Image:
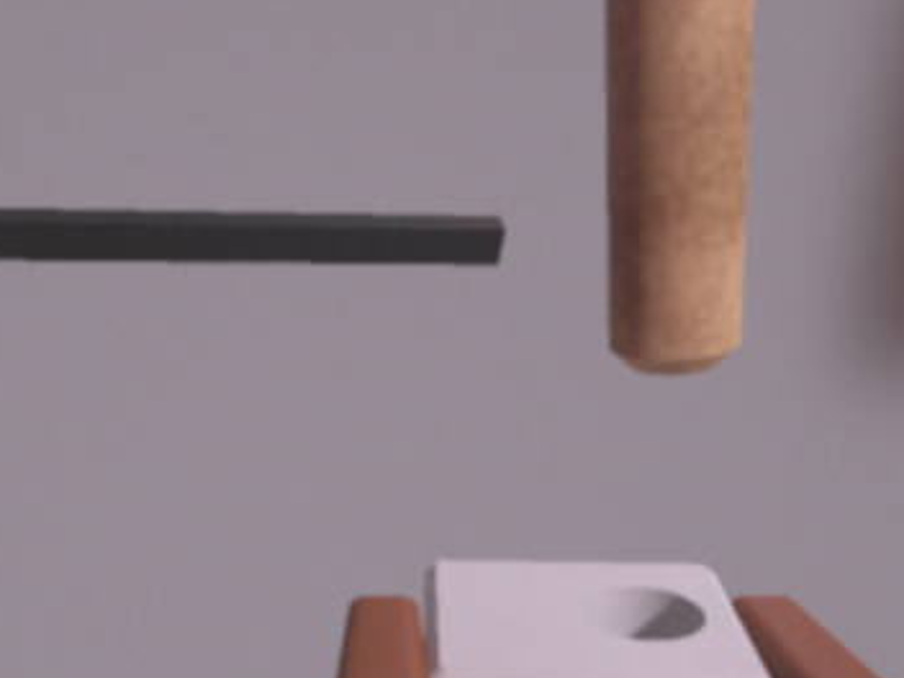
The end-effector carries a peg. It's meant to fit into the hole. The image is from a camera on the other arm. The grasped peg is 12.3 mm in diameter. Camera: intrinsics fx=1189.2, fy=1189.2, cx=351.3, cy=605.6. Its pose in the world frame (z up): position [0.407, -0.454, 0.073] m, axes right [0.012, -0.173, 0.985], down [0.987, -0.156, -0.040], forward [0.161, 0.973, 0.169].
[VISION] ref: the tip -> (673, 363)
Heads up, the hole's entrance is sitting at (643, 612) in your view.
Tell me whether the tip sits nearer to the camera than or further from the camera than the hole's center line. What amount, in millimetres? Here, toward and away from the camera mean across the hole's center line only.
0.0 mm

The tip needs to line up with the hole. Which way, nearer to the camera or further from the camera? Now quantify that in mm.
0.0 mm

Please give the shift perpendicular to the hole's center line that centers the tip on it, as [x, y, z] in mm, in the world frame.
[0.0, 0.0, 0.0]

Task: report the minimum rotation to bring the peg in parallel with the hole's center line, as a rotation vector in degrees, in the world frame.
[-2, 5, 2]

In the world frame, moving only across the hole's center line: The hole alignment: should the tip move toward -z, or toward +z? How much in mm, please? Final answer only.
0.0 mm

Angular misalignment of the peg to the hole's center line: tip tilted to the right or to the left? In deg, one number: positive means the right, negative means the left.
6

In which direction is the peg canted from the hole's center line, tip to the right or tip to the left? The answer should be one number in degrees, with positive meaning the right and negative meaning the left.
6

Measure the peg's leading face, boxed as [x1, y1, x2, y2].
[629, 352, 717, 375]

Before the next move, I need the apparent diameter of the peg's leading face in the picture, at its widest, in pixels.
88 px

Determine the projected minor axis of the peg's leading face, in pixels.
23 px

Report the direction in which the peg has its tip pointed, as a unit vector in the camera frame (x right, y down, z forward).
[0.10, 0.89, 0.43]

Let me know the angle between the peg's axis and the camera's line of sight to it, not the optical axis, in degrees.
75°

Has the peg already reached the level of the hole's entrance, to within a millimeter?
no

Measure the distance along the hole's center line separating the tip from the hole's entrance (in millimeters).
27.0 mm

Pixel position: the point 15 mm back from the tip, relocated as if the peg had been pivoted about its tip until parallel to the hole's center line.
(692, 201)

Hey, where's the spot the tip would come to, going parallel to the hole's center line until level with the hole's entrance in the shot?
(643, 612)
